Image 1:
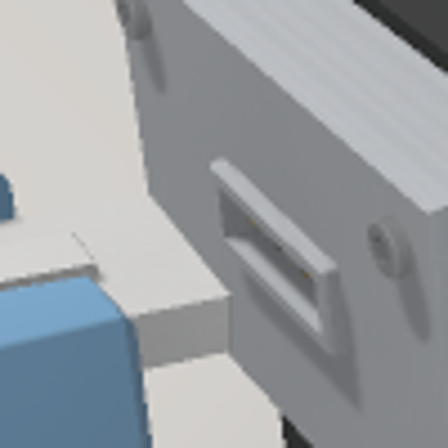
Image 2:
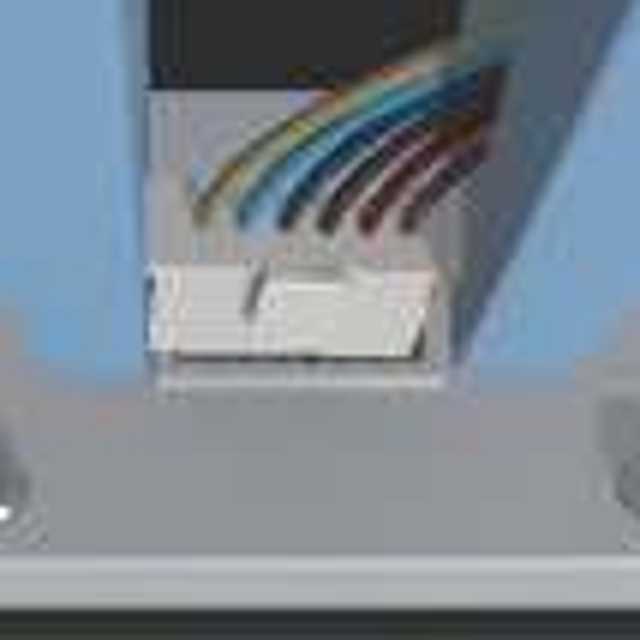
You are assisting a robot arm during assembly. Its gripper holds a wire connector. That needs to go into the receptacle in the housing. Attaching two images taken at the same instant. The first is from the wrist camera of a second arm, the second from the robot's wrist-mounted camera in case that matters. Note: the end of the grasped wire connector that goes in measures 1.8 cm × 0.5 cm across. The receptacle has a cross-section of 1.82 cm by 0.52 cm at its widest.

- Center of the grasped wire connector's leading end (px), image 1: [192, 269]
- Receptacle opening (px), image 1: [267, 258]
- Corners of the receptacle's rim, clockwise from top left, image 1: [217, 185], [314, 280], [320, 335], [224, 238]
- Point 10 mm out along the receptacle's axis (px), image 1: [155, 296]
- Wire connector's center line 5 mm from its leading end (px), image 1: [132, 281]
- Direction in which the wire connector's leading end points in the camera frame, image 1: [0.87, -0.21, 0.45]
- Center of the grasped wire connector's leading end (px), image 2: [276, 319]
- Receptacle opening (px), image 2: [298, 326]
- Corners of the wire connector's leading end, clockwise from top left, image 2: [146, 280], [404, 286], [405, 357], [146, 352]
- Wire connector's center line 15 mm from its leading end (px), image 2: [299, 245]
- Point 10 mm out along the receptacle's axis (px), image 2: [305, 267]
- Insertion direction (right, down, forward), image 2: [0.00, 0.19, 0.98]
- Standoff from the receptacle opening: 7.2 mm
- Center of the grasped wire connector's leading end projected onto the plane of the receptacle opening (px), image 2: [272, 359]
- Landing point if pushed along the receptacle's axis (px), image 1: [274, 242]
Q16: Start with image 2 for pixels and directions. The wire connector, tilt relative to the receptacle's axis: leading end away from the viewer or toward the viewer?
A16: Away
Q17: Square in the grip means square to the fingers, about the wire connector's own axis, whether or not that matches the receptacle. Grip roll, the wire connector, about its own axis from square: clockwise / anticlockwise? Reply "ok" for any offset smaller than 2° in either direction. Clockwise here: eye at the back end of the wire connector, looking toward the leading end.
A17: ok
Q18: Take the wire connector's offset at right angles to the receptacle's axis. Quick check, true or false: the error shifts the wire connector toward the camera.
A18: True
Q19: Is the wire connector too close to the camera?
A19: Yes.
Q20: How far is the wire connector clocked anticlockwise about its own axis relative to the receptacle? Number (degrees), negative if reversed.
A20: 0
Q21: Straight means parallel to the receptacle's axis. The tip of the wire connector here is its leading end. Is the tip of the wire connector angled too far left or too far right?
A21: Too far left
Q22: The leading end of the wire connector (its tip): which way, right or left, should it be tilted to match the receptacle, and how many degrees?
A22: Right, 4°
